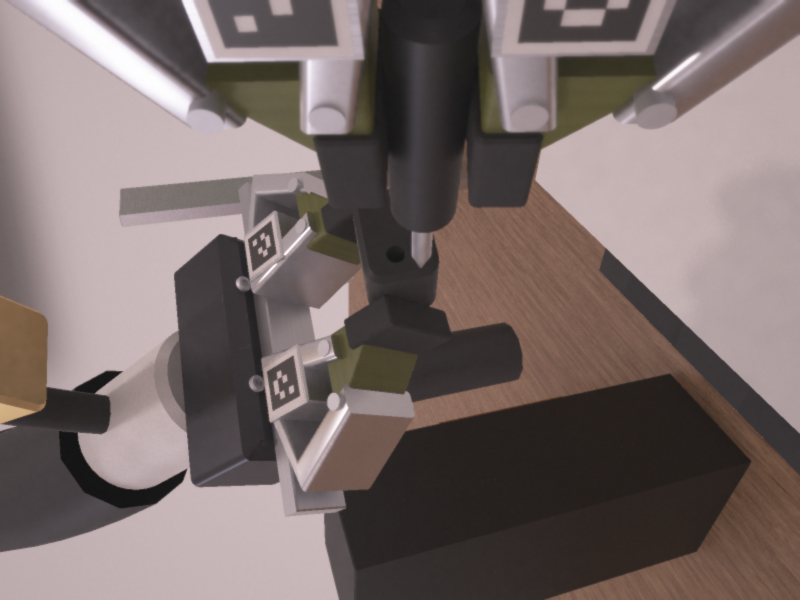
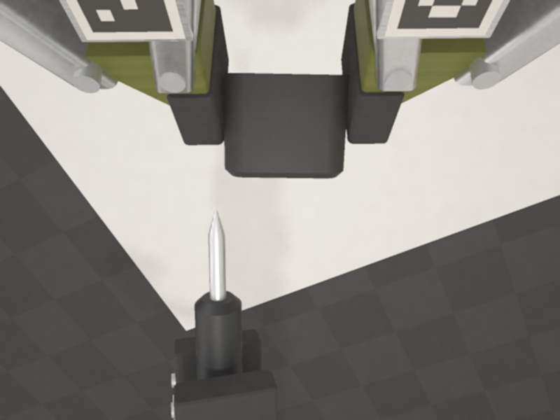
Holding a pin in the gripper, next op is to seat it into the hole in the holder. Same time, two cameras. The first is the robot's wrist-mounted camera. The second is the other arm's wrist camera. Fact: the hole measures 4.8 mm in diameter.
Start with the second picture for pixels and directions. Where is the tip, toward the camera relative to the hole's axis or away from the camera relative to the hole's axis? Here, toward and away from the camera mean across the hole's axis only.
away

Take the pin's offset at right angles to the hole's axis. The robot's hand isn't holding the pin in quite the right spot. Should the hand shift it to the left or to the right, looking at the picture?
It should shift it to the right.

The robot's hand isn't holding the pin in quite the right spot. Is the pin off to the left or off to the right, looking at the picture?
It's off to the left.

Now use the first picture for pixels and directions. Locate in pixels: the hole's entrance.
(395, 254)

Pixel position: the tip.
(420, 266)

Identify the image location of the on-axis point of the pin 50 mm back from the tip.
(427, 120)

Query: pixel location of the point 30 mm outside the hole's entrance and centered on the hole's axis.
(392, 185)

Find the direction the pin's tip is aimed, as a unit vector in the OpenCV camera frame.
[0.01, 0.40, 0.92]

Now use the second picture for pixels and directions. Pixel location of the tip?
(216, 210)

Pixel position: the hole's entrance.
(254, 171)

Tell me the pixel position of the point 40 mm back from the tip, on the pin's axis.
(219, 349)

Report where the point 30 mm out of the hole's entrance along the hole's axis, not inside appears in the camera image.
(254, 288)

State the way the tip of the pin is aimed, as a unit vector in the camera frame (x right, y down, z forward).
[0.02, -0.96, -0.28]

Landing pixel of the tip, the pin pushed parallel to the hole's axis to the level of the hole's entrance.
(215, 168)

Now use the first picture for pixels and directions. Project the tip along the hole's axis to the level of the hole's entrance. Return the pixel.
(420, 286)

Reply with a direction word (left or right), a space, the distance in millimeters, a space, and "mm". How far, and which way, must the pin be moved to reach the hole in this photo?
left 5.9 mm

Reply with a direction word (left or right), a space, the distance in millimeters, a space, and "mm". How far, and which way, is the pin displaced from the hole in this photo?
right 5.9 mm

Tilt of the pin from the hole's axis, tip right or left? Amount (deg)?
0 degrees

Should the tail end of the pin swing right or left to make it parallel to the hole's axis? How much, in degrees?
0 degrees
